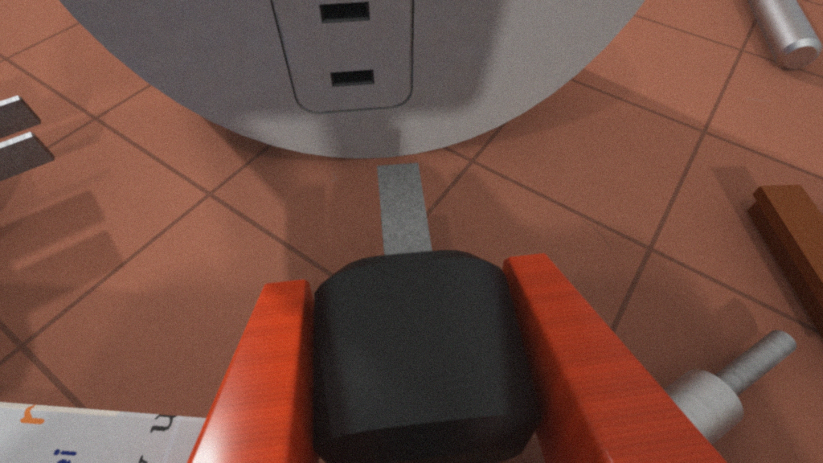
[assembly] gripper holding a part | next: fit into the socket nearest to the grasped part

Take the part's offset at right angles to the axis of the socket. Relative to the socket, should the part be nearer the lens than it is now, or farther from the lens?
Nearer

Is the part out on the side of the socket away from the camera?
Yes

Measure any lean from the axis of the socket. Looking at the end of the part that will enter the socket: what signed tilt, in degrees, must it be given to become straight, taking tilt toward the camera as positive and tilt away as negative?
-2°

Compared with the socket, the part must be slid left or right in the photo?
Left

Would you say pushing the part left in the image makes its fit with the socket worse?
No
